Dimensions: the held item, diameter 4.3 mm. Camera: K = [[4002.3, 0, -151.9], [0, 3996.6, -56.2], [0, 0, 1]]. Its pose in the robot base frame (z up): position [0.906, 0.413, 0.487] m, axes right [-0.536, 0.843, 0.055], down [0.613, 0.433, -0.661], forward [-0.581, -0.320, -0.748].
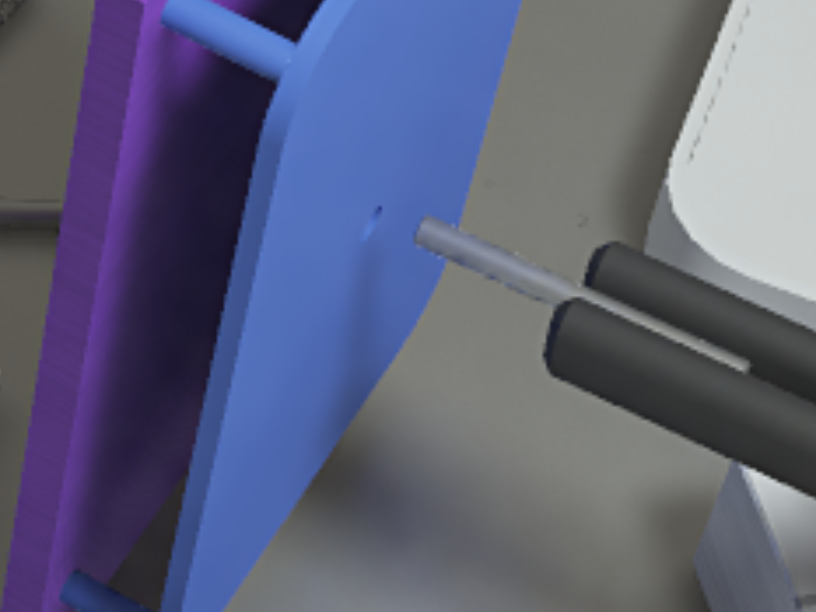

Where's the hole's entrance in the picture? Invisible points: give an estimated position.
(371, 224)

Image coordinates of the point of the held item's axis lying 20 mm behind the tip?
(560, 293)

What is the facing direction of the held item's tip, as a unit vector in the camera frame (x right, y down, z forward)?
[-0.84, -0.39, 0.37]

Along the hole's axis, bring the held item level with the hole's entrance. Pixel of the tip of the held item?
(376, 206)

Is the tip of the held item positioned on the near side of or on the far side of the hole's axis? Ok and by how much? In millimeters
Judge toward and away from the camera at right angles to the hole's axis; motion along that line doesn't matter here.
Can't tell exactly from this view: probably between 6.0 mm to the near side and 5.0 mm to the far side. I'd look again from closer, or from another side.

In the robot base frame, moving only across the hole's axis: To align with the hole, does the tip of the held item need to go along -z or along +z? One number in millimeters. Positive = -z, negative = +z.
+3.4

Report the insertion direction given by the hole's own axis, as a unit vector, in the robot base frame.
[0.00, -1.00, 0.00]

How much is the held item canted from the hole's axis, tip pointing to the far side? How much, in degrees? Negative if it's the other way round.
+3

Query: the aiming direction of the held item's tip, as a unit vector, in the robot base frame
[0.00, -1.00, -0.07]

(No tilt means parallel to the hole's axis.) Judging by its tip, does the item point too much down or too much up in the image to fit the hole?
down

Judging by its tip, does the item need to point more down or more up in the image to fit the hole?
up

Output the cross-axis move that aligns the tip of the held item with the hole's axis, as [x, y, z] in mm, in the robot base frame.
[0.4, 0.0, -3.4]
